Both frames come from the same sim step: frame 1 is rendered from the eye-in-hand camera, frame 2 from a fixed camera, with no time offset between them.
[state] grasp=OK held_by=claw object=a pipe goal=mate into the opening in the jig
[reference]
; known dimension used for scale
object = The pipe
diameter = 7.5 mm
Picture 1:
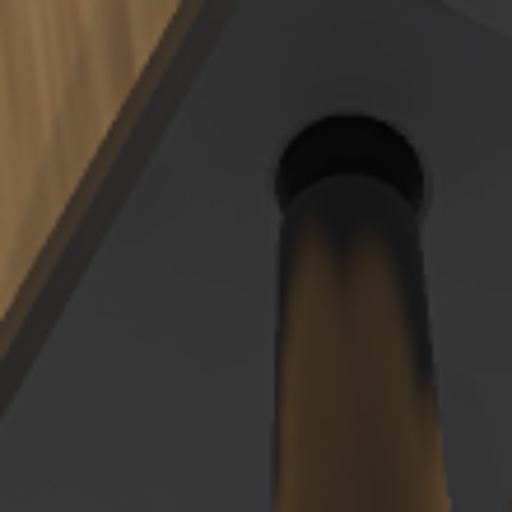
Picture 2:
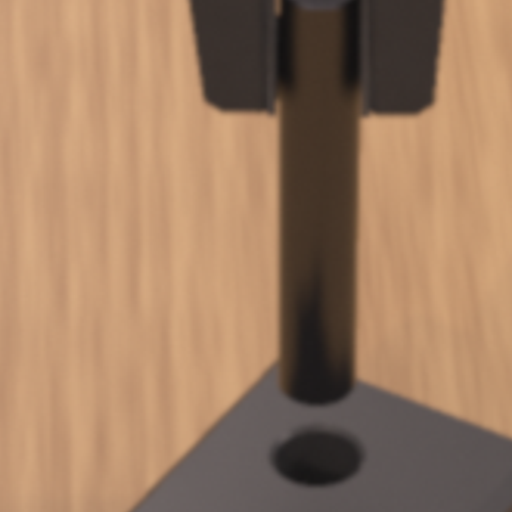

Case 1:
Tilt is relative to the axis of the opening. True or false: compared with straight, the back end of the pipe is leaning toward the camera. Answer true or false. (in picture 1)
false
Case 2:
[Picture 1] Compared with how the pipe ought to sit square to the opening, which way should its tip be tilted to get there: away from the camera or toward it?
Away from the camera
